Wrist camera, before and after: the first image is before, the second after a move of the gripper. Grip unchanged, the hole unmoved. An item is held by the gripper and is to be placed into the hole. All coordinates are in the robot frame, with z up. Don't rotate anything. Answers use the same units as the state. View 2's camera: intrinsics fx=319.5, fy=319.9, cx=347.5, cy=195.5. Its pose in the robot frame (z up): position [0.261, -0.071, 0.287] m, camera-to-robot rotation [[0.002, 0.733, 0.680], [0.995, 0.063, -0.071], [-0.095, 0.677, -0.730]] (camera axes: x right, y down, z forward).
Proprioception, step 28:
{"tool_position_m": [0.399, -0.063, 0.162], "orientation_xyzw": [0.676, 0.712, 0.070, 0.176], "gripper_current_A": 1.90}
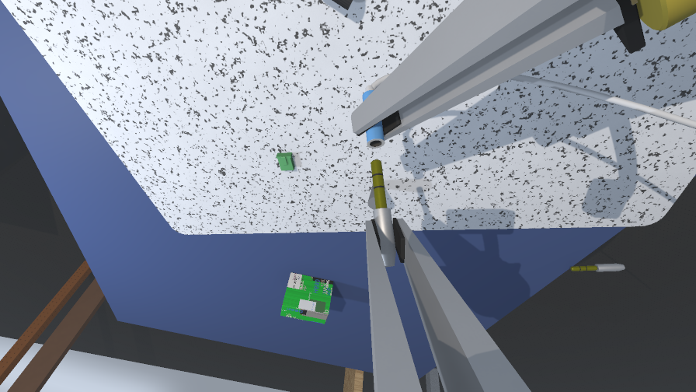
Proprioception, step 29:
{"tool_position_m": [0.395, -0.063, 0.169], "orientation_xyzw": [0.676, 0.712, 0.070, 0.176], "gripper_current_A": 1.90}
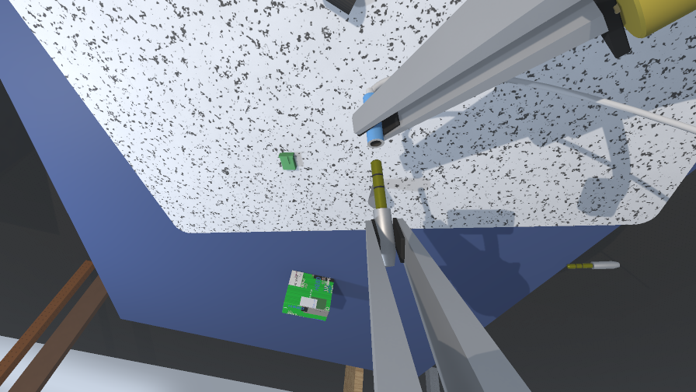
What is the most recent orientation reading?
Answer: [0.676, 0.712, 0.070, 0.176]

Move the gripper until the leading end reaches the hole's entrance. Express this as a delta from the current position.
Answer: [-0.005, -0.001, -0.010]

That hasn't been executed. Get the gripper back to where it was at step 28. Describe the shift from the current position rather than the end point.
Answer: [0.004, 0.000, -0.007]
